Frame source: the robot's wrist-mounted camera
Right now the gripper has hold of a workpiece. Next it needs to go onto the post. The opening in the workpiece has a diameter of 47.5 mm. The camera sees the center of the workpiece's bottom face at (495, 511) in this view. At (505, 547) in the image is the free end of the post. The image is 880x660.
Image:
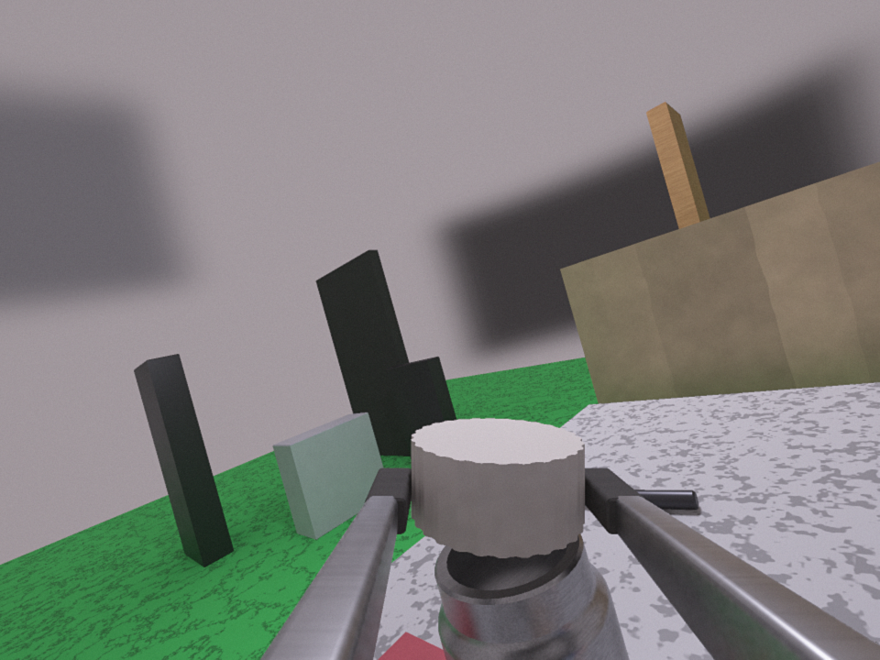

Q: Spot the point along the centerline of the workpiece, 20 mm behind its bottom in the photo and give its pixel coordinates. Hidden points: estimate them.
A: (495, 446)

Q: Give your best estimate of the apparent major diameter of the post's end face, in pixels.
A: 146 px

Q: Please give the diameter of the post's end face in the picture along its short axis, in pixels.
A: 82 px

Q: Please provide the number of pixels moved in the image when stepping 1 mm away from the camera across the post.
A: 1.8

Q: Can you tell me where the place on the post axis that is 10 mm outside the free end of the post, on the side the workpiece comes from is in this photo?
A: (496, 516)

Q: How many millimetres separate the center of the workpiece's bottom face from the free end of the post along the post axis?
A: 12 mm

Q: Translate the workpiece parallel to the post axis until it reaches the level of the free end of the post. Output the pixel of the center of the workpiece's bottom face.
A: (505, 547)

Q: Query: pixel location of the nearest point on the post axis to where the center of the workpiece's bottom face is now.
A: (495, 511)

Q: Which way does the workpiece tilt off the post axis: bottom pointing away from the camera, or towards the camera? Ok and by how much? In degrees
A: 0 deg

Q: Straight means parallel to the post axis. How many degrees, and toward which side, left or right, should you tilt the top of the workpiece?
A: 16 degrees, left

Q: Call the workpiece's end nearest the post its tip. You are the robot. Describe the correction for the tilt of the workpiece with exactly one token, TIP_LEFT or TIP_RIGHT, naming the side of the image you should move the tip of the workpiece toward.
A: TIP_RIGHT

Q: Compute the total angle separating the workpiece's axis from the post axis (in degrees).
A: 16 deg
